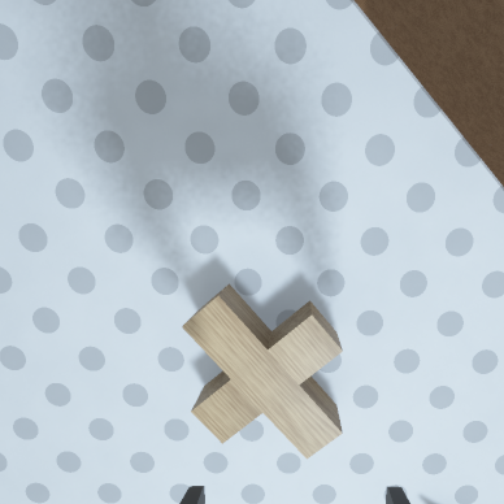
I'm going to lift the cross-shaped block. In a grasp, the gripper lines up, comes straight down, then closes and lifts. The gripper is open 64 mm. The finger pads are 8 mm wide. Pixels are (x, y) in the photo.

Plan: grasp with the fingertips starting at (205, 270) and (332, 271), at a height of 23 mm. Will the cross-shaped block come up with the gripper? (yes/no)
no
